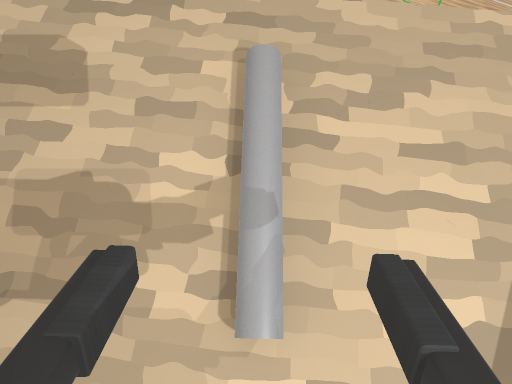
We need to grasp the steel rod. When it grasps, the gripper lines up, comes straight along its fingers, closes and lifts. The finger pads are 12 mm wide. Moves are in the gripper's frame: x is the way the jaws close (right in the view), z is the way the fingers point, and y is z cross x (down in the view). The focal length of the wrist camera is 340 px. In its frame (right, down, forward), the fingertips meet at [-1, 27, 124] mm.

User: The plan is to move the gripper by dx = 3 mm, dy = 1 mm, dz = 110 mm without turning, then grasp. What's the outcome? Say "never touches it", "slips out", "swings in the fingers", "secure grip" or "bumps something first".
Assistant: secure grip
